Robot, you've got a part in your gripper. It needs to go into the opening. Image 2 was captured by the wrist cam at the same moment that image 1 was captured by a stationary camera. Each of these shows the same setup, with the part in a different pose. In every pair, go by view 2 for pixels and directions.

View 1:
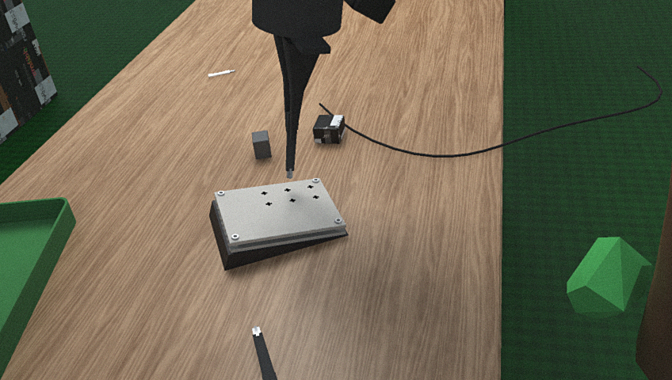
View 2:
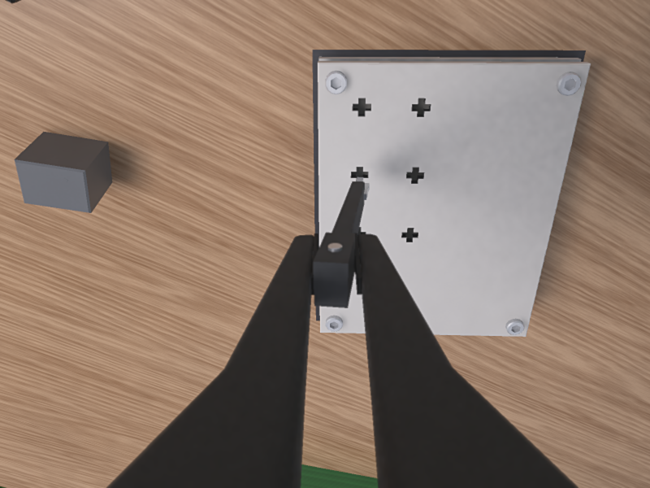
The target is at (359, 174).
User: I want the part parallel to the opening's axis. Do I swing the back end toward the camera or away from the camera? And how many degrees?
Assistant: away, 5°
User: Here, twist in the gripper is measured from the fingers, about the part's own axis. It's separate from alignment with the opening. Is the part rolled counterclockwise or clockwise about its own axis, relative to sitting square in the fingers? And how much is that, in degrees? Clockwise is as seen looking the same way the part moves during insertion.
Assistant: 0°
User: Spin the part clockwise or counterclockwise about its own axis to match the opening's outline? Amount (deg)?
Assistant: clockwise, 1°
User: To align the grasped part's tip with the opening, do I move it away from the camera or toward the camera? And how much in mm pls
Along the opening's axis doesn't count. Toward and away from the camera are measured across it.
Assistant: away, 2 mm

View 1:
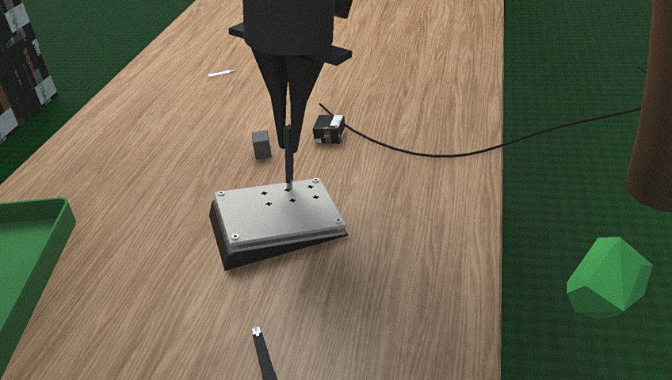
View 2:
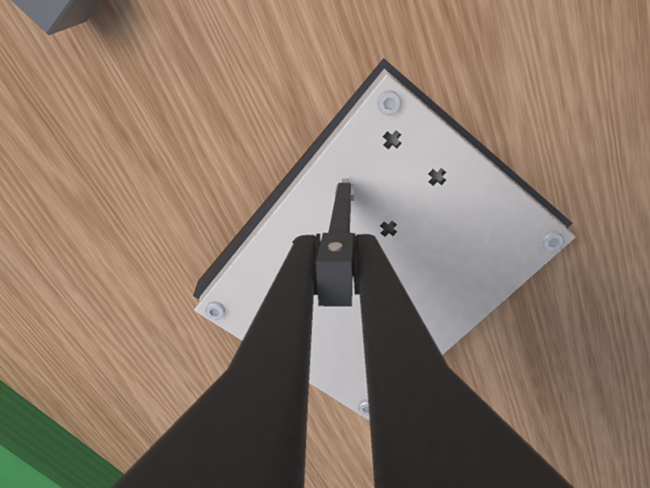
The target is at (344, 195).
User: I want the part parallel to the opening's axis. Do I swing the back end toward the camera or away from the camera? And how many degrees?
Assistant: away, 3°
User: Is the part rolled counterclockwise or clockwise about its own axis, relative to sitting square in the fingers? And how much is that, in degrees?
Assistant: counterclockwise, 1°
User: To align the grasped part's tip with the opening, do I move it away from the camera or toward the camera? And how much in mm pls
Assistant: away, 3 mm

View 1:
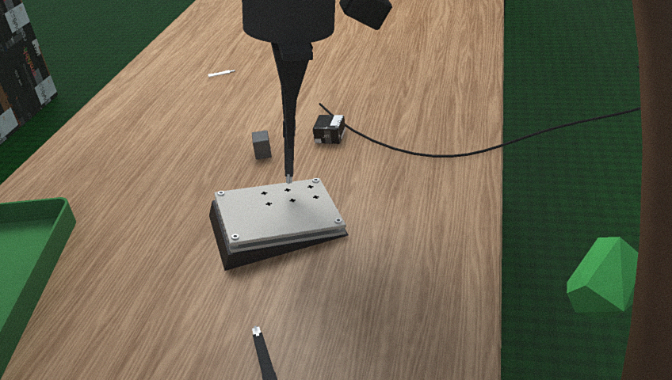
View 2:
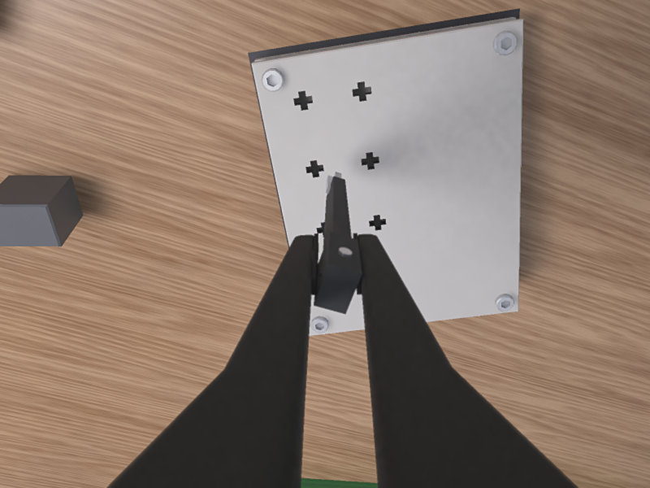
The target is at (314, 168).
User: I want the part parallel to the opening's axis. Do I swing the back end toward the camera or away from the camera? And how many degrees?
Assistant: 0°
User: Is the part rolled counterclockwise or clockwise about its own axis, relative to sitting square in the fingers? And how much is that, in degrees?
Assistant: clockwise, 19°
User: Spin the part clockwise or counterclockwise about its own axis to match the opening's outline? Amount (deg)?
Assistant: counterclockwise, 26°
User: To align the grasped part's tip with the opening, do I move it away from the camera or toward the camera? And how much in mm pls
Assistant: away, 1 mm

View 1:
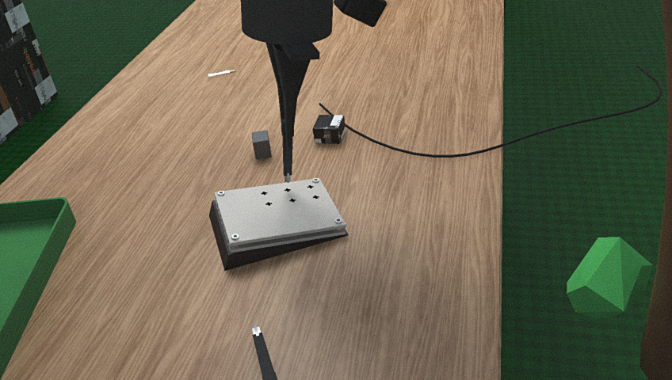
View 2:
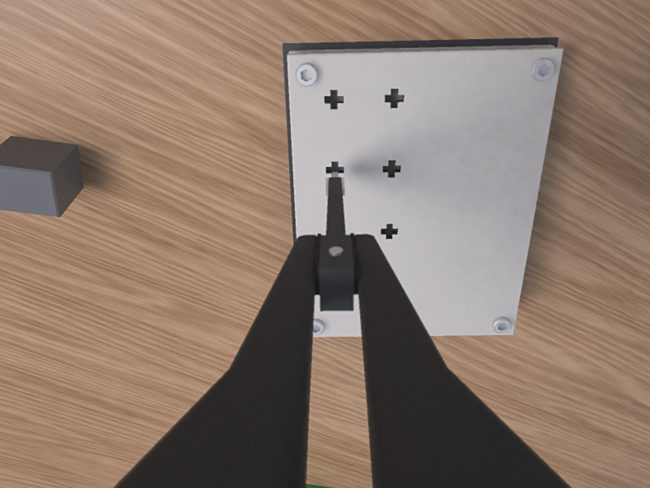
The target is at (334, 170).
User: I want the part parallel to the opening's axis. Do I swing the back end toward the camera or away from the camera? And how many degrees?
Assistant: 0°
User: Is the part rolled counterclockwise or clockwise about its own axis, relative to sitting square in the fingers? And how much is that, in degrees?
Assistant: 0°
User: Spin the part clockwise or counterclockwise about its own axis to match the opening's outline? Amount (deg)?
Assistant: 0°
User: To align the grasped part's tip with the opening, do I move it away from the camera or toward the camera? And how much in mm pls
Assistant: 0 mm

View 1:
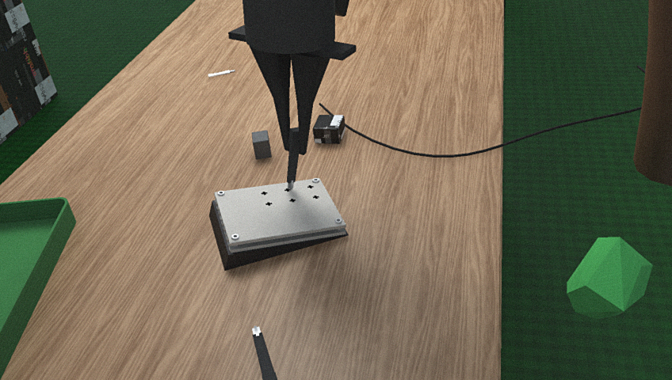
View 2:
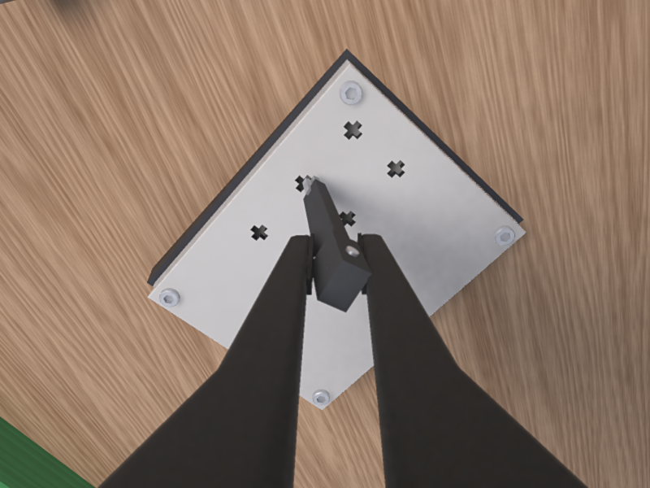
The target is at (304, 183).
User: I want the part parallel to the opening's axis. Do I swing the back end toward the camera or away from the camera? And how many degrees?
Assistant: away, 1°
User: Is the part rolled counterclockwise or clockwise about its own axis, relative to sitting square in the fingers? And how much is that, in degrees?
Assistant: clockwise, 31°
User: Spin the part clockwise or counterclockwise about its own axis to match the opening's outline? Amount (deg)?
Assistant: clockwise, 11°
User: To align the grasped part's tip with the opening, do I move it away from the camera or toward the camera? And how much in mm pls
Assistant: away, 1 mm

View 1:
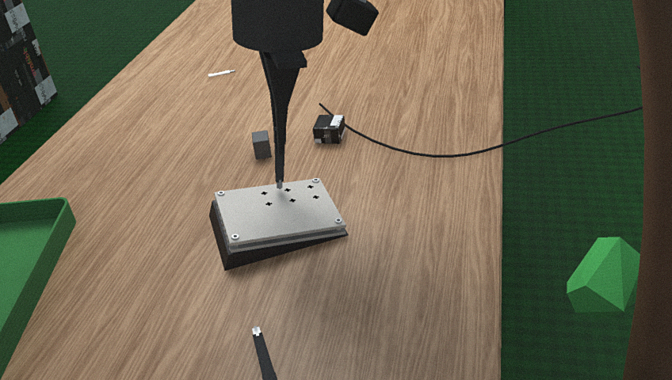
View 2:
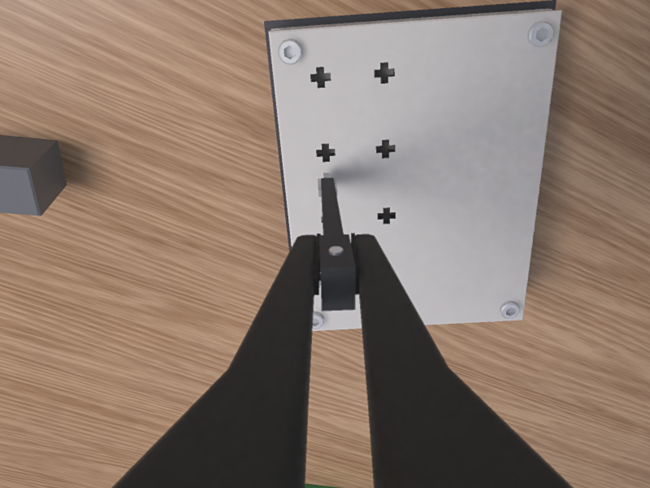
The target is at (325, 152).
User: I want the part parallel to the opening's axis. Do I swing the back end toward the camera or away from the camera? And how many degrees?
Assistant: 0°
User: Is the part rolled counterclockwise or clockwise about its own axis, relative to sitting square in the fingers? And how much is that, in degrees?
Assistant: 0°
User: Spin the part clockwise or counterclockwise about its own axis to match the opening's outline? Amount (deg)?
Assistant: counterclockwise, 3°
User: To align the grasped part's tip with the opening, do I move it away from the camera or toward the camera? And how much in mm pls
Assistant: toward, 8 mm
